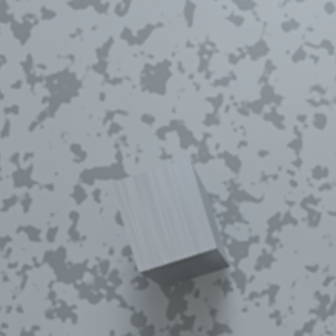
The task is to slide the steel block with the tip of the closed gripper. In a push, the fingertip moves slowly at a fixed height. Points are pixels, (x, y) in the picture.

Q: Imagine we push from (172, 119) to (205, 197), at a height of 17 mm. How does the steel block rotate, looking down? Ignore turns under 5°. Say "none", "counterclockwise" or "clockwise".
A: clockwise
